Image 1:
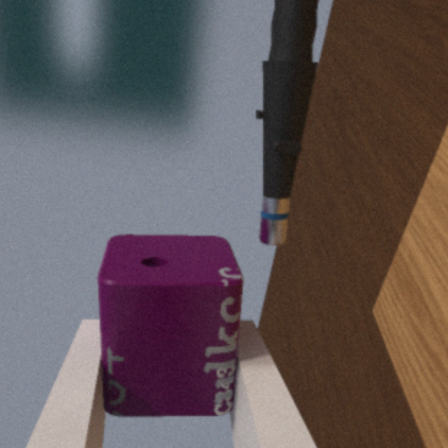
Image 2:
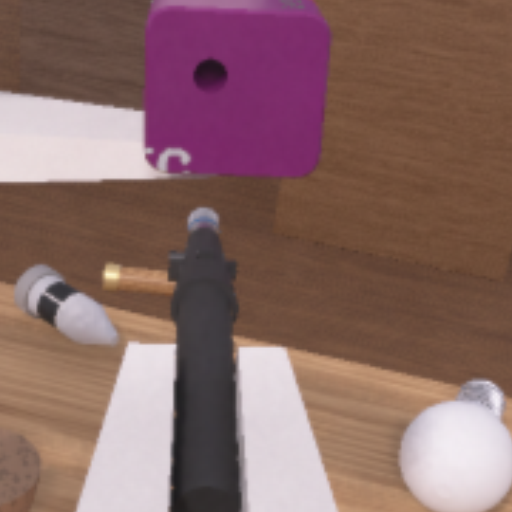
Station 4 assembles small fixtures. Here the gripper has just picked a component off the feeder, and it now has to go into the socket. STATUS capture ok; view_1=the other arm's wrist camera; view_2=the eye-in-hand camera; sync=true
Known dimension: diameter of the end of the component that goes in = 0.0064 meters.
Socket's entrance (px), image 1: [154, 262]
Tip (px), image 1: [271, 241]
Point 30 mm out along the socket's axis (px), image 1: [155, 134]
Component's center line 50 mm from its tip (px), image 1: [295, 6]
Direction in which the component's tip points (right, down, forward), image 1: [-0.03, 0.91, 0.41]
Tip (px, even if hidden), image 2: [203, 220]
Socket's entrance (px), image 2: [210, 76]
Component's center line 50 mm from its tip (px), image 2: [204, 337]
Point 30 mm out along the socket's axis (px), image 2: [212, 118]
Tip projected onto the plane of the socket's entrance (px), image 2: [203, 210]
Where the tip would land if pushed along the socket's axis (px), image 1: [269, 263]

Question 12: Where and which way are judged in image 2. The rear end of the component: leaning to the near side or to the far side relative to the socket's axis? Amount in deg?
0.0°

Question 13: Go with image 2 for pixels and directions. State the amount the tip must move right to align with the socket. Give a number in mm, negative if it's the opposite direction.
1.9

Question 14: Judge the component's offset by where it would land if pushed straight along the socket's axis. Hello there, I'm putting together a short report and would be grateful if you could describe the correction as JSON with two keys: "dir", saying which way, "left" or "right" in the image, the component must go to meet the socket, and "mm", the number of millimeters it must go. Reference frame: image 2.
{"dir": "right", "mm": 1.9}

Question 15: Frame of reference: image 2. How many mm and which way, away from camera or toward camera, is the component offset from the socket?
28.3 mm away from the camera.

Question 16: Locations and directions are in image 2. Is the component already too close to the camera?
No

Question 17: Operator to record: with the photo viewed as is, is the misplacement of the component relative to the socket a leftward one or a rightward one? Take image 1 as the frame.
Rightward

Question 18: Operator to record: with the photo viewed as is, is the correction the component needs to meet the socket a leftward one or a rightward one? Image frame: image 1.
Leftward
